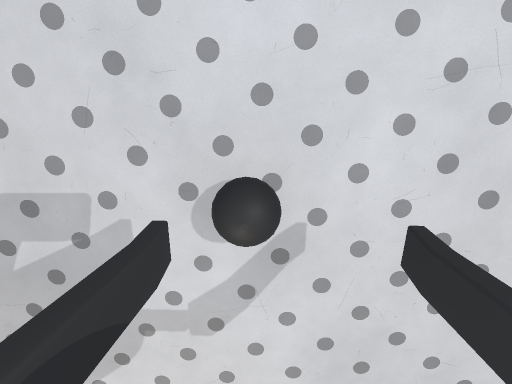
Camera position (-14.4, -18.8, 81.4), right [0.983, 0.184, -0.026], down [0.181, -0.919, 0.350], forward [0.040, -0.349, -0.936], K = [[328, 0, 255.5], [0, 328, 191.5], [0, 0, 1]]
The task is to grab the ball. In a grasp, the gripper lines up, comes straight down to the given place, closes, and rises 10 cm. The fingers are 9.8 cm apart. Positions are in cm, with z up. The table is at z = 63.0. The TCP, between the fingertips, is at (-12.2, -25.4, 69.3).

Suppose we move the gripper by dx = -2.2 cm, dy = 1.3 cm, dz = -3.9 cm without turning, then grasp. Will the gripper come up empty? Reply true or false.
true

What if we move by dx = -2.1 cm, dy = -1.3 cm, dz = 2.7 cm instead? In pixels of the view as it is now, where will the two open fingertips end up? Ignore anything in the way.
(86, 300) and (364, 307)

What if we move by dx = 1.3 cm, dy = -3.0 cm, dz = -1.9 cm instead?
(200, 278) and (394, 283)
